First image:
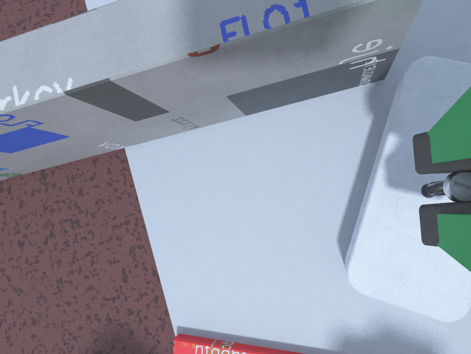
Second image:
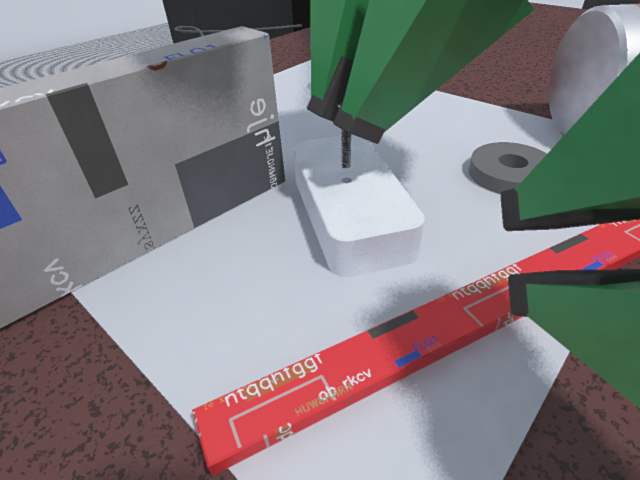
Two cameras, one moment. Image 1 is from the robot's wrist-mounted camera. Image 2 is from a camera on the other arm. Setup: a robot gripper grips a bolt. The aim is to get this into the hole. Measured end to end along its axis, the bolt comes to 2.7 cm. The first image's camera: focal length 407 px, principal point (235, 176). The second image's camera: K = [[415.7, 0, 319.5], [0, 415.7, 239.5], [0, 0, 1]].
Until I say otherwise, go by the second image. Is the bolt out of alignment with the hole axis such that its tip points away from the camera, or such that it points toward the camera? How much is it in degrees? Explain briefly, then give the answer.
If it were straight, the bolt would be seen about 59° from end-on
It's seen about 60° from end-on
Its rear end leans 60 - 59 = 1° away from the camera, so its tip points toward the camera
So: Toward, 1°
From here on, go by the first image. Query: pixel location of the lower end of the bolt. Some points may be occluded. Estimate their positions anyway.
(433, 188)
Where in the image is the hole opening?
(428, 190)
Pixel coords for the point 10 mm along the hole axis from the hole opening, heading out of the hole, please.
(437, 190)
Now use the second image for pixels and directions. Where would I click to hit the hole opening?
(346, 180)
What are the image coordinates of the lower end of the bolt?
(345, 166)
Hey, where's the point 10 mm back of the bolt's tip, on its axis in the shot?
(346, 144)
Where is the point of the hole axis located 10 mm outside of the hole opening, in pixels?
(346, 159)
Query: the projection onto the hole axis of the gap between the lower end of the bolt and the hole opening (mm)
6.3 mm
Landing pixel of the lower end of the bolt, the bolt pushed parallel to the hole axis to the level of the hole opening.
(345, 179)
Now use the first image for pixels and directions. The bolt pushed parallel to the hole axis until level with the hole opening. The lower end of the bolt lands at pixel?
(428, 189)
